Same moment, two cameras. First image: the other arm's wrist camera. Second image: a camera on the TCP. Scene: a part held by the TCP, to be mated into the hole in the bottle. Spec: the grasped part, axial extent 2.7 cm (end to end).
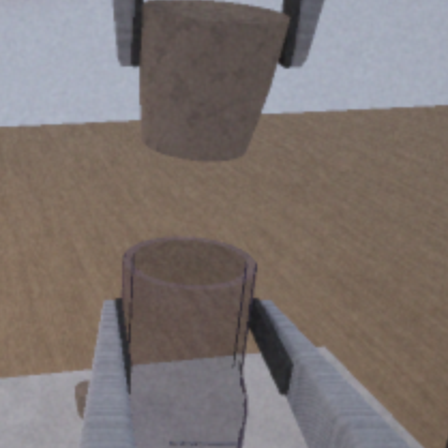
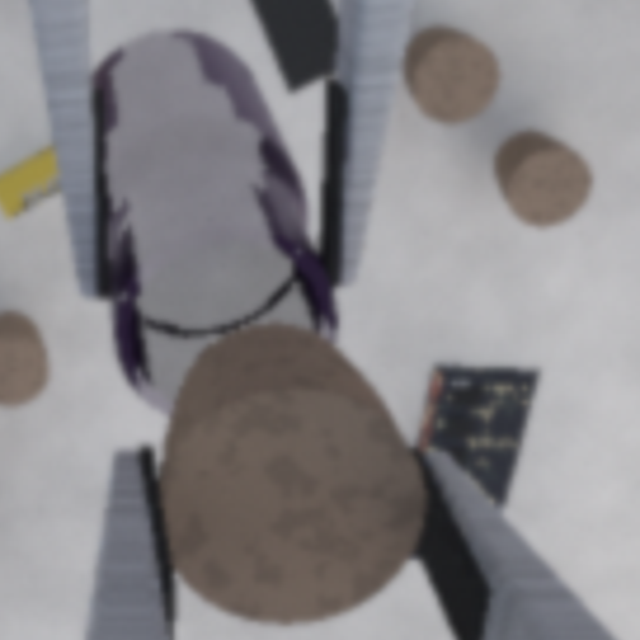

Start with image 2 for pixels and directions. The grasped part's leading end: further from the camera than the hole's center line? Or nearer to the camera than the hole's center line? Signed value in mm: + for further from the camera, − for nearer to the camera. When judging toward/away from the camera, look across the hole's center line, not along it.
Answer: -2.7
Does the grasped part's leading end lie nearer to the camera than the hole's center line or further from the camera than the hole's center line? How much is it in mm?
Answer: 2.7 mm nearer
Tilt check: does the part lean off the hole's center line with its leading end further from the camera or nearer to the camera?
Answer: Further
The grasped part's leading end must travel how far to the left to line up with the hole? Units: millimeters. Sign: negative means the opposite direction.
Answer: 2.8
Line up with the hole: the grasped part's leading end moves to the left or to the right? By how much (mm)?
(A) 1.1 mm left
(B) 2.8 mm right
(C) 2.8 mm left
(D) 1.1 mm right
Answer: C
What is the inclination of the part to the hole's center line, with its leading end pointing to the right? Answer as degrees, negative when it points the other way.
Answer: 2
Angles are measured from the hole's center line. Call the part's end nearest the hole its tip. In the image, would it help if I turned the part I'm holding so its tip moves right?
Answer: No
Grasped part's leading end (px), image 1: (193, 142)
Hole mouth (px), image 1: (189, 260)
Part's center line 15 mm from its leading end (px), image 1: (204, 73)
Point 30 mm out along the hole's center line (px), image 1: (199, 138)
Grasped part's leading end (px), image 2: (269, 409)
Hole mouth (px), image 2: (225, 330)
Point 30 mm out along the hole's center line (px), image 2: (253, 434)
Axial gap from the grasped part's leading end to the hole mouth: 29.7 mm
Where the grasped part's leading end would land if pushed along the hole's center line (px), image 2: (239, 308)
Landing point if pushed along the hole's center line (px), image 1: (183, 266)
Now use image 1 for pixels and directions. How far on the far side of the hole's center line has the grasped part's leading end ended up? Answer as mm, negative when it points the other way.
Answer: -3.7
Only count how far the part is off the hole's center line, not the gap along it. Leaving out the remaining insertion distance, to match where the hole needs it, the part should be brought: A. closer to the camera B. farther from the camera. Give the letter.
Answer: B
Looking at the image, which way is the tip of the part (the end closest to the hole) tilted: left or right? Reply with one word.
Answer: left
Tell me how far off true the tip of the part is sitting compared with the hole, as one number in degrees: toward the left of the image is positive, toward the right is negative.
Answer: 5°
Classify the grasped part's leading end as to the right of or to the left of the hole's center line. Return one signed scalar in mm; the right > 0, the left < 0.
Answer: -1.3
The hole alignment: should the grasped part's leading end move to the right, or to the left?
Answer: Right
